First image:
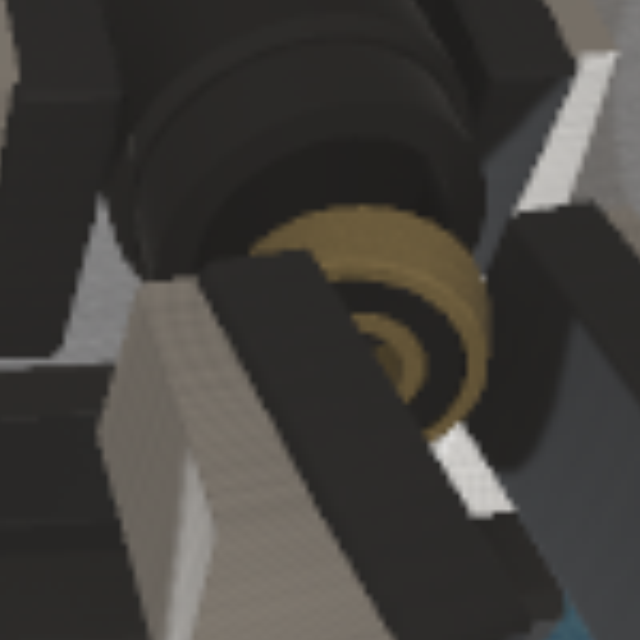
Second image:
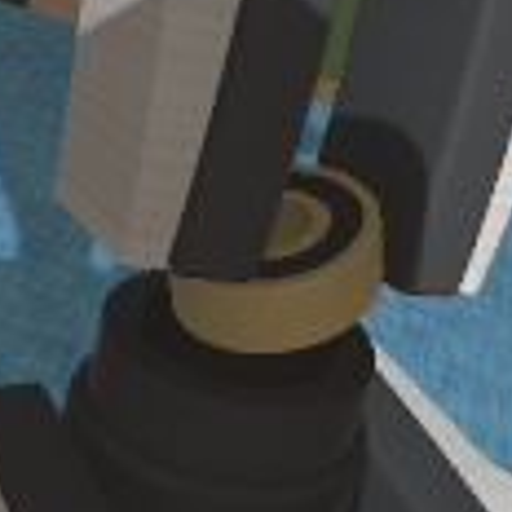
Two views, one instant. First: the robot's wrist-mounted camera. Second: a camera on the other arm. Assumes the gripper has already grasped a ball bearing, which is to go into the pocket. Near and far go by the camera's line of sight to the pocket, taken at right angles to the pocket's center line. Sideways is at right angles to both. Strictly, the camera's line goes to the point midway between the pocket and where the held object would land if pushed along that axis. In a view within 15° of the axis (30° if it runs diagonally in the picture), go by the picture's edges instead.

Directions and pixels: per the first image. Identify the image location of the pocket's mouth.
[324, 246]
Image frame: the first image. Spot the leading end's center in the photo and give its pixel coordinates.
[357, 312]
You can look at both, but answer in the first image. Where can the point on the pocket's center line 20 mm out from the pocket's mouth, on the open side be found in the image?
[419, 485]
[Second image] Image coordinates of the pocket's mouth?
[240, 329]
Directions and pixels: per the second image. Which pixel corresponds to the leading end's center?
[277, 281]
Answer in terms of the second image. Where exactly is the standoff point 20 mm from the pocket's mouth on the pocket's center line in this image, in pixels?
[290, 69]
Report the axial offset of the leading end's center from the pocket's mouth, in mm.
4.6 mm
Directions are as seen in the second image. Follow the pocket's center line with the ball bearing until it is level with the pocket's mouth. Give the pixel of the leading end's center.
[263, 336]
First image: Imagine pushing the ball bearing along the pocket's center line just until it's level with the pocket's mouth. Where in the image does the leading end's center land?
[337, 263]
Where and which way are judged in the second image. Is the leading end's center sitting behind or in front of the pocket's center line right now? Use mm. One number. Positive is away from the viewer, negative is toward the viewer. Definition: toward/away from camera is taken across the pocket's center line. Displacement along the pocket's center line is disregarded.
-0.4
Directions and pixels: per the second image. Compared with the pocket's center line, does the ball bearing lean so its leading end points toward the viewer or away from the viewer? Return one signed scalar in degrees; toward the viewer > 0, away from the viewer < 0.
-14
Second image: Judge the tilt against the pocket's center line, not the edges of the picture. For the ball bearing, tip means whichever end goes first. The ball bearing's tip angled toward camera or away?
away
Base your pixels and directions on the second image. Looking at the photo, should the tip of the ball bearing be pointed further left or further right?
It should be pointed further left.
